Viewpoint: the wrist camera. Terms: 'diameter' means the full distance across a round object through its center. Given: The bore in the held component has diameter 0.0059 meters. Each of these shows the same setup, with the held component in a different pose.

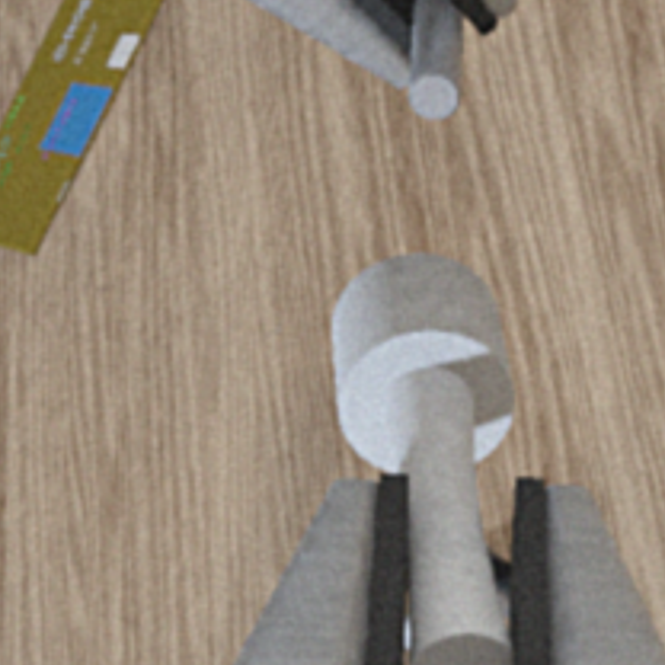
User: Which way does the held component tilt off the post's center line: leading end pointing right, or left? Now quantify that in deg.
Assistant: left, 6 degrees
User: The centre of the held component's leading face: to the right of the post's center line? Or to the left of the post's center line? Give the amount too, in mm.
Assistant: left, 0.6 mm
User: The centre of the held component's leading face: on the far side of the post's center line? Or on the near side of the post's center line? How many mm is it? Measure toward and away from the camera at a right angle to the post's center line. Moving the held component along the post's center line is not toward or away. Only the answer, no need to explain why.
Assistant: far side, 1.2 mm
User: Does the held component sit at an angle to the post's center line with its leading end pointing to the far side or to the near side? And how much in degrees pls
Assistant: far side, 4 degrees
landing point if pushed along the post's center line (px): (428, 107)
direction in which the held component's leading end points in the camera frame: [-0.11, -0.72, 0.68]
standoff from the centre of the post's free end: 36.7 mm

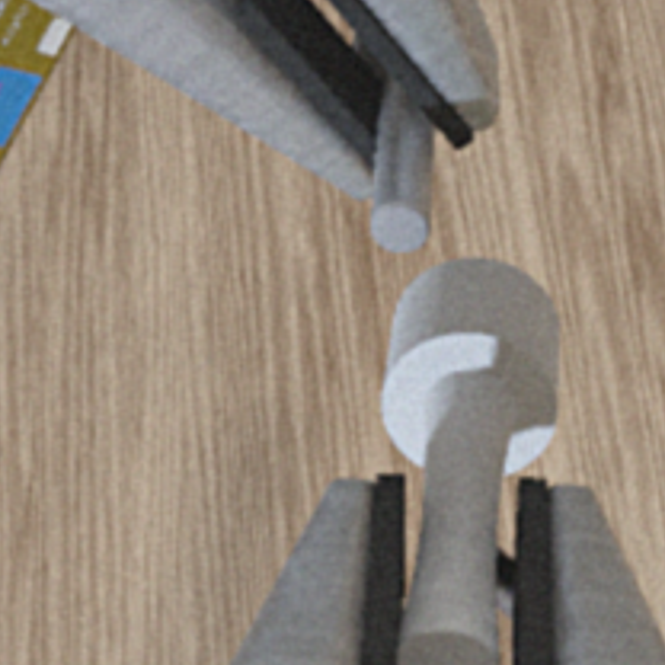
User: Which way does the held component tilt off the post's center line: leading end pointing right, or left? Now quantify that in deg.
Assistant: right, 2 degrees
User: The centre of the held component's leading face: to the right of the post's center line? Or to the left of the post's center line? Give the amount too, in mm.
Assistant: right, 7.3 mm
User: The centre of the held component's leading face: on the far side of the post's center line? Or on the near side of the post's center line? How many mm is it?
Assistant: far side, 5.7 mm
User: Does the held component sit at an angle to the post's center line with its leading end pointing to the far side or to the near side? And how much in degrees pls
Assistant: far side, 5 degrees
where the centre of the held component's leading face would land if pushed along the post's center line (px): (477, 286)
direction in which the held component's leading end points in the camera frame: [0.04, -0.71, 0.70]
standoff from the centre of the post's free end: 6.3 mm

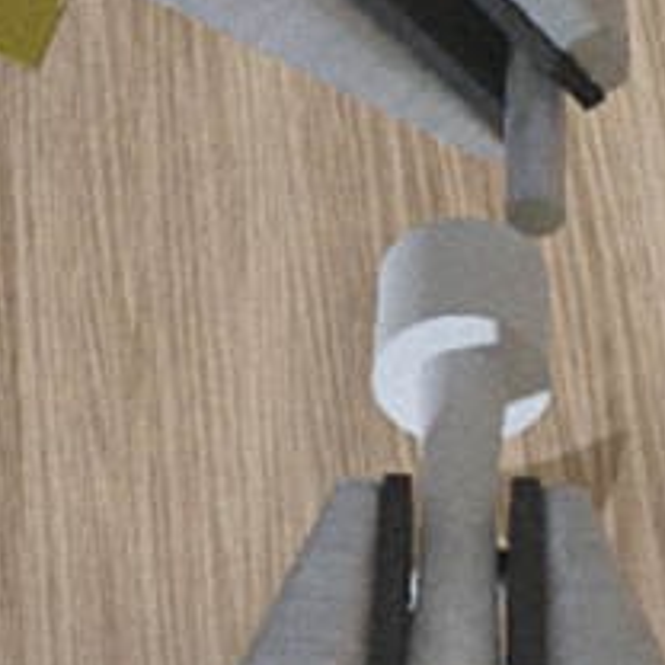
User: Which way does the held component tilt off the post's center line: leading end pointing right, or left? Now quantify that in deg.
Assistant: 0 degrees
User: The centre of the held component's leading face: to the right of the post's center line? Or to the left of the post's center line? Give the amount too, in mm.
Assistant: left, 6.1 mm
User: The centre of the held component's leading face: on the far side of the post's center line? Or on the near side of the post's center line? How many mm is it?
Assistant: far side, 2.5 mm
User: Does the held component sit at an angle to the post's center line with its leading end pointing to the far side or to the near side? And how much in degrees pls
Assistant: far side, 4 degrees
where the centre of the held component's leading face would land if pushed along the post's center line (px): (466, 238)
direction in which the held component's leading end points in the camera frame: [0.01, -0.83, 0.56]
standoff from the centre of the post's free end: 5.3 mm

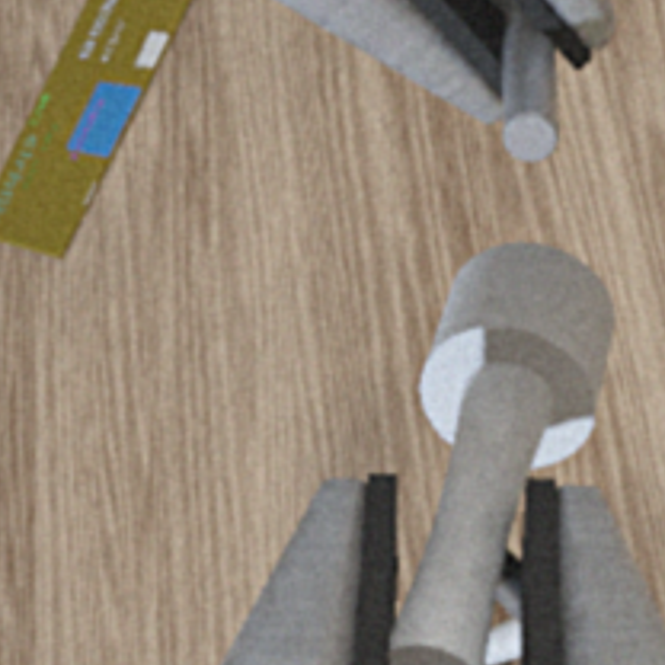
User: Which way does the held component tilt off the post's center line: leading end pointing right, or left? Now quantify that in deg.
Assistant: right, 10 degrees
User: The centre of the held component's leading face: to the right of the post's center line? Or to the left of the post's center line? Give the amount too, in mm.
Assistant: left, 0.1 mm
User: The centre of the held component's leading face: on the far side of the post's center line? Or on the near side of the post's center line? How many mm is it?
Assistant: far side, 1.2 mm
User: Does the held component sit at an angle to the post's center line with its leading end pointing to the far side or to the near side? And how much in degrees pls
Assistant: far side, 1 degree
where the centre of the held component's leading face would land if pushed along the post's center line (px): (530, 150)
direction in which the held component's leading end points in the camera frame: [0.18, -0.75, 0.63]
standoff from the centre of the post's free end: 25.9 mm

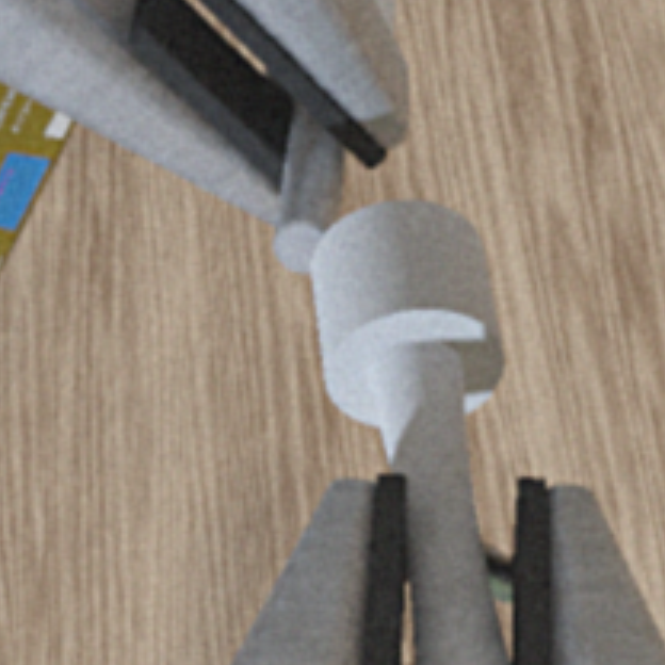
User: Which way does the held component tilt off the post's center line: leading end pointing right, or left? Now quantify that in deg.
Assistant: left, 10 degrees
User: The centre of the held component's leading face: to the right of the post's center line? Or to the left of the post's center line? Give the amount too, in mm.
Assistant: right, 8.2 mm
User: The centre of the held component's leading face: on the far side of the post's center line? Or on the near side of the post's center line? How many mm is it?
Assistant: near side, 1.4 mm
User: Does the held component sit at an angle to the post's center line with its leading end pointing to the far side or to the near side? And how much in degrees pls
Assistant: near side, 12 degrees
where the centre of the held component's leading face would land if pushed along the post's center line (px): (399, 247)
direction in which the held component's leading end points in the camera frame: [-0.14, -0.87, 0.47]
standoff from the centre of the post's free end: 2.1 mm

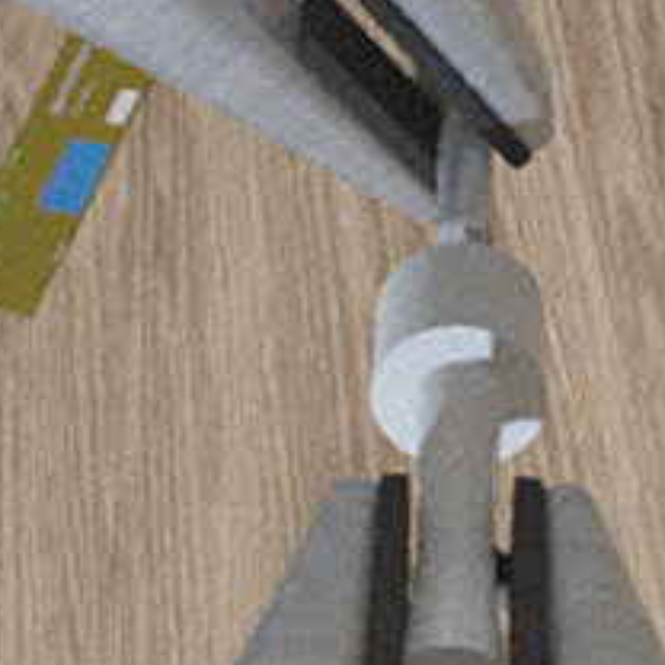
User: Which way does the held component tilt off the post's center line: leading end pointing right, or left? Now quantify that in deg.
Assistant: 0 degrees
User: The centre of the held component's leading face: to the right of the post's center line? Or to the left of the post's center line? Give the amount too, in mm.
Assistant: 0.0 mm
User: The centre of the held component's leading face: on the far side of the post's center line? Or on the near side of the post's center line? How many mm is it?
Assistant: 0.0 mm
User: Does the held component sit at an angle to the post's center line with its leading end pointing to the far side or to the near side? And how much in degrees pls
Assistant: 0 degrees
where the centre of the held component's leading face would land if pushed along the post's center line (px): (464, 246)
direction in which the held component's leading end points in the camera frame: [0.01, -0.76, 0.65]
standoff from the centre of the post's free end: 10.1 mm

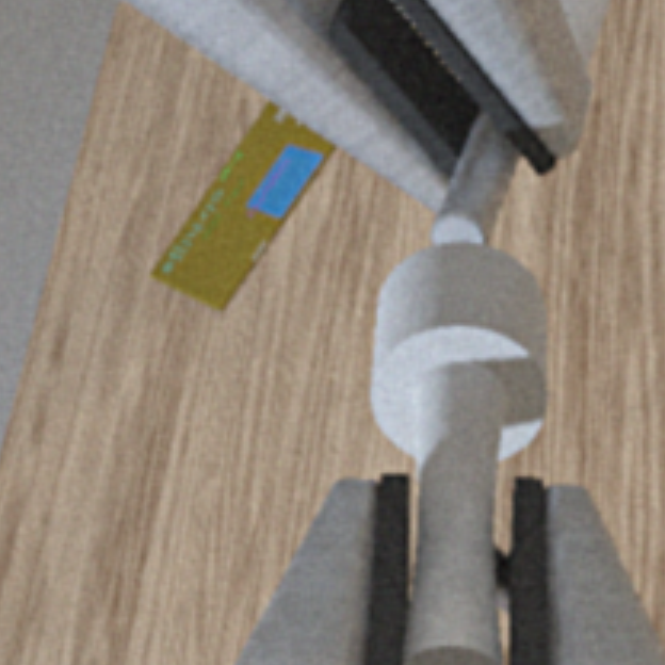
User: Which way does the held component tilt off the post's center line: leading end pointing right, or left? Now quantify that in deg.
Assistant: left, 11 degrees
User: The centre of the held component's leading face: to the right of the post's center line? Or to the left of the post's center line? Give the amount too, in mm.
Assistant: right, 2.6 mm
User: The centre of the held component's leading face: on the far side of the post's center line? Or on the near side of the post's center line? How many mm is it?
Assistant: 0.0 mm
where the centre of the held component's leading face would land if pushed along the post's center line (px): (484, 252)
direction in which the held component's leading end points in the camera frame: [0.01, -0.76, 0.65]
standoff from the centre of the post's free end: 9.9 mm
